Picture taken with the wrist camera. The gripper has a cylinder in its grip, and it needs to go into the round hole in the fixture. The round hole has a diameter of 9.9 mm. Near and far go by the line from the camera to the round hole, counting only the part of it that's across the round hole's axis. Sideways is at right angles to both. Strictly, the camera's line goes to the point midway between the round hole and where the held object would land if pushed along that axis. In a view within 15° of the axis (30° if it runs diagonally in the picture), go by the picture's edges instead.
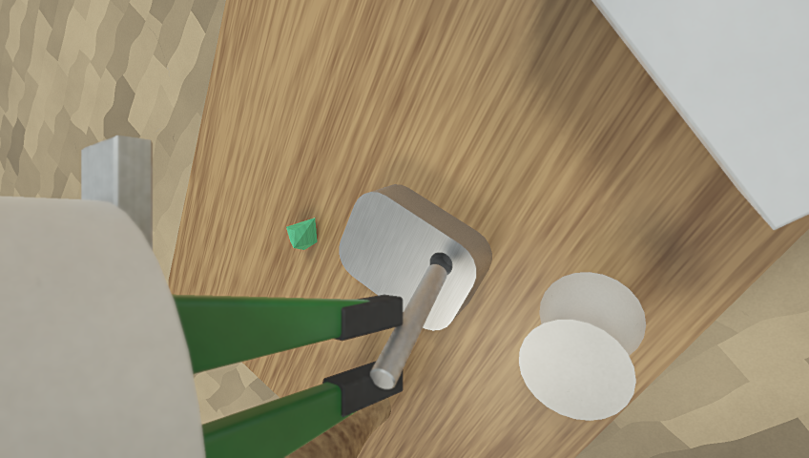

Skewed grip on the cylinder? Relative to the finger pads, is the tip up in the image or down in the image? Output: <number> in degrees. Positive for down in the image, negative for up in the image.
-31
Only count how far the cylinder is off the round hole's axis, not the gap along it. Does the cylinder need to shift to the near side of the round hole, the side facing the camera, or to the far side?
far
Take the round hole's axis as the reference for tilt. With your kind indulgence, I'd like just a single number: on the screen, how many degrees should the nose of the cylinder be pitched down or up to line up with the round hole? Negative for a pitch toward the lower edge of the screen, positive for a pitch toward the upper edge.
-16°
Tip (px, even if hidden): (437, 272)
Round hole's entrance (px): (441, 264)
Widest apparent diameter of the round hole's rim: 25 px
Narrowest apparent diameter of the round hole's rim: 22 px
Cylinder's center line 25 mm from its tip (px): (414, 317)
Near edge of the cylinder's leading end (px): (443, 268)
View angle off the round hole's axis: 31°
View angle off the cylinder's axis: 41°
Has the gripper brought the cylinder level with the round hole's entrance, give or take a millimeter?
No
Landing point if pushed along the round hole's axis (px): (447, 264)
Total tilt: 17°
